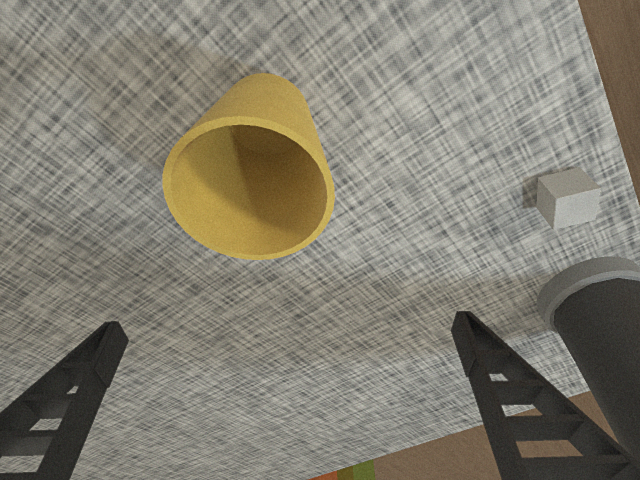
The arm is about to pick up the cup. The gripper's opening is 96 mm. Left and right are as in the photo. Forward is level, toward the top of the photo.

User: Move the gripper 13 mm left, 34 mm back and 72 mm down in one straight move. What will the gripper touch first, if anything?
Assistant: Nothing

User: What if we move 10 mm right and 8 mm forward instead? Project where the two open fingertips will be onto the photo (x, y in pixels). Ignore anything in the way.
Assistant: (149, 311) and (494, 301)

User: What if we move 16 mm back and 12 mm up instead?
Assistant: (127, 396) and (452, 386)

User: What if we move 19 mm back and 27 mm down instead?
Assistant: (166, 303) and (422, 296)

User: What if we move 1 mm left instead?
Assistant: (119, 330) and (449, 321)
